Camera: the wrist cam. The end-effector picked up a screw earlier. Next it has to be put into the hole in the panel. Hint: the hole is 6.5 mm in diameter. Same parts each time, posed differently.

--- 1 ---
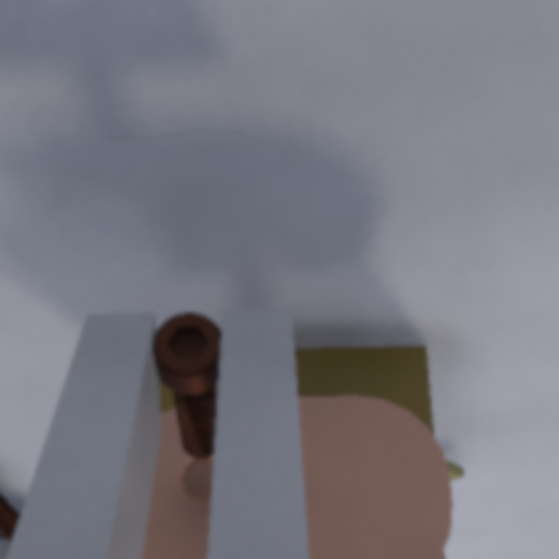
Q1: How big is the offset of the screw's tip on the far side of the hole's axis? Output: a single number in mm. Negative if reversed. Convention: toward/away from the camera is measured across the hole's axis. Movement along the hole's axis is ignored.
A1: +1.5
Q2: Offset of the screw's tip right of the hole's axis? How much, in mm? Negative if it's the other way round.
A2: +0.5
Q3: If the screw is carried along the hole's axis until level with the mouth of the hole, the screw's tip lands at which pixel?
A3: (205, 466)

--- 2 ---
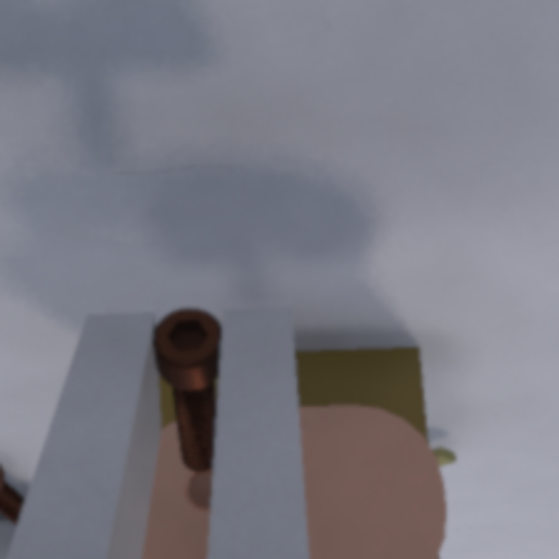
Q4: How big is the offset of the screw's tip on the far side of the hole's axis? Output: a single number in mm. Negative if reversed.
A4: -1.5
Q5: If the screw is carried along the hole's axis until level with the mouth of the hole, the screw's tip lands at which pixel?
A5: (208, 495)

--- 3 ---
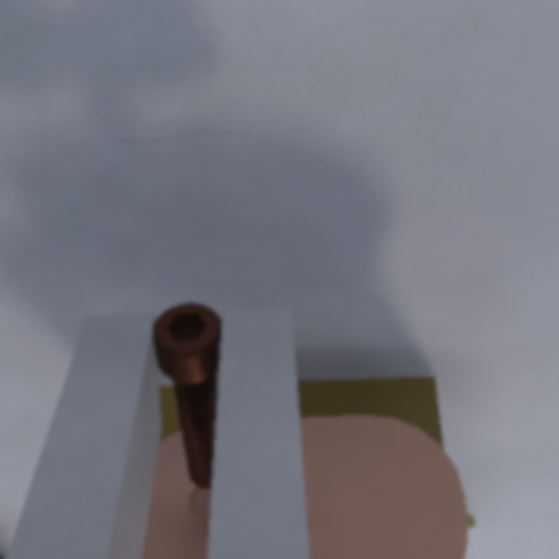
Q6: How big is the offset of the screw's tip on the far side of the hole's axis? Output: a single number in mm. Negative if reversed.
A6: +0.1
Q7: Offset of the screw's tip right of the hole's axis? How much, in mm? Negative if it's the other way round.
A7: 0.0
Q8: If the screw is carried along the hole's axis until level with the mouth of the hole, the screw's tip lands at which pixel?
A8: (211, 496)

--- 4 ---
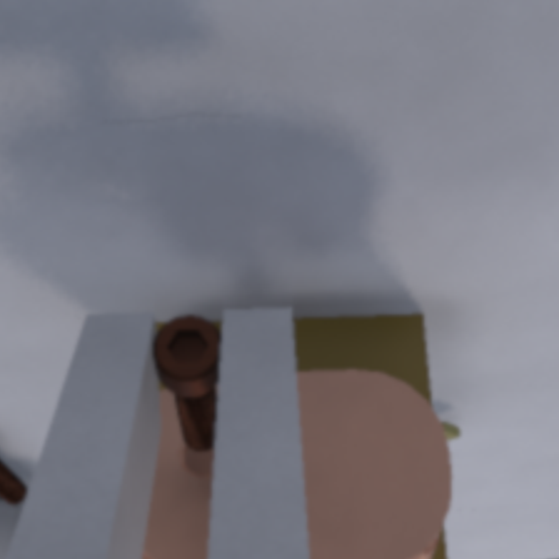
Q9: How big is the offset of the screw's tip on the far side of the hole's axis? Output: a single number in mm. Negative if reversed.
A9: 0.0
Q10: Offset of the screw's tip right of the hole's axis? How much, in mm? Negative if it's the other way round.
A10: +0.2
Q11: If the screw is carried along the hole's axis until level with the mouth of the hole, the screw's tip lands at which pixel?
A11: (205, 452)

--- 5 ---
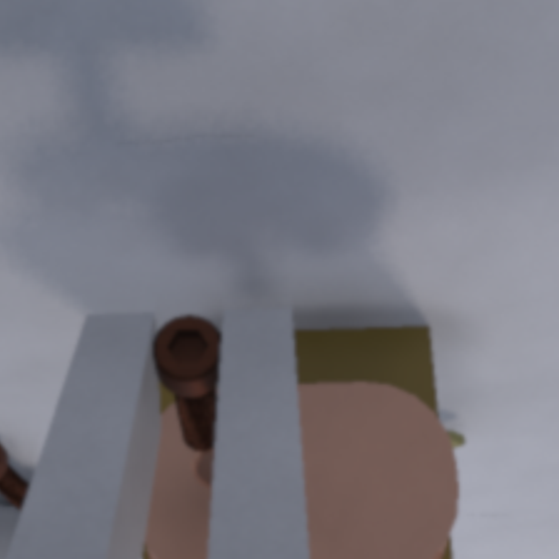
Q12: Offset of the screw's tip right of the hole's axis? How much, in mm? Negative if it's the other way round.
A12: -1.4
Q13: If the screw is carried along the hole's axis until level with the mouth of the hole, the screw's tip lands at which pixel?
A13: (207, 464)

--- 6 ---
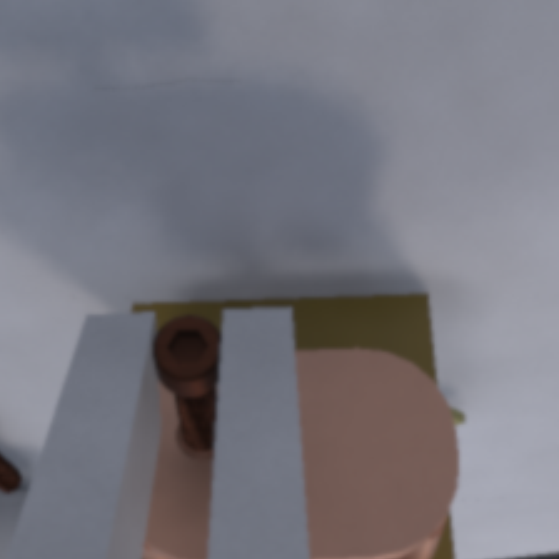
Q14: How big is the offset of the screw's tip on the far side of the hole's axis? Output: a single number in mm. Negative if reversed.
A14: 0.0
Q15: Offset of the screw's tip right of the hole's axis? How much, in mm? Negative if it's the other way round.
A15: 0.0
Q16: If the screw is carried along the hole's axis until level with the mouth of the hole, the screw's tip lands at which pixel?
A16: (202, 433)

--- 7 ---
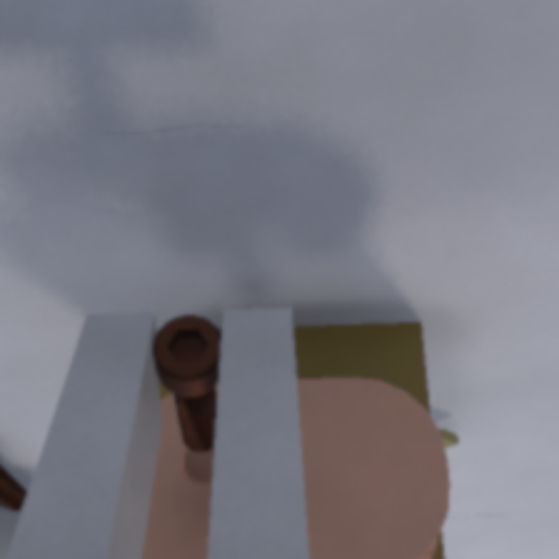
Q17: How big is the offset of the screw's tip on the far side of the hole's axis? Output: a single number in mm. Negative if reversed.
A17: -0.1
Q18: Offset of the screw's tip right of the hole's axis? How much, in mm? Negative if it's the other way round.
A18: +0.2
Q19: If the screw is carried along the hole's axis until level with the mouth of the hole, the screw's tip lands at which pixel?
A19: (205, 460)

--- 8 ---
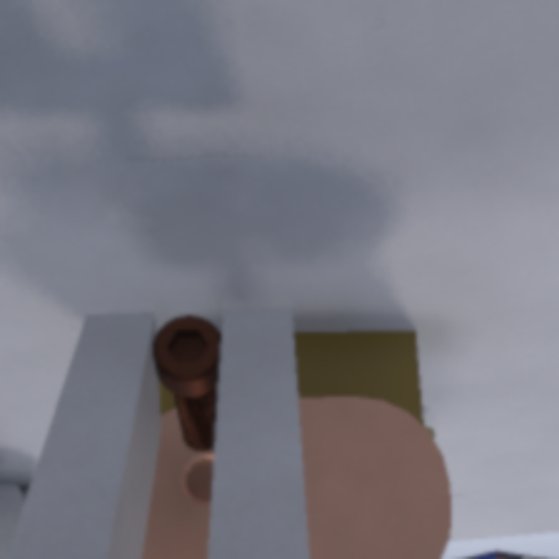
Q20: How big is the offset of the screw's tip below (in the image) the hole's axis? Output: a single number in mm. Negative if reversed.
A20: -4.0
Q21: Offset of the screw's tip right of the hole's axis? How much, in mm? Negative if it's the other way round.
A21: -1.0
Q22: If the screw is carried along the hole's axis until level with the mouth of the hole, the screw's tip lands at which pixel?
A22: (201, 453)
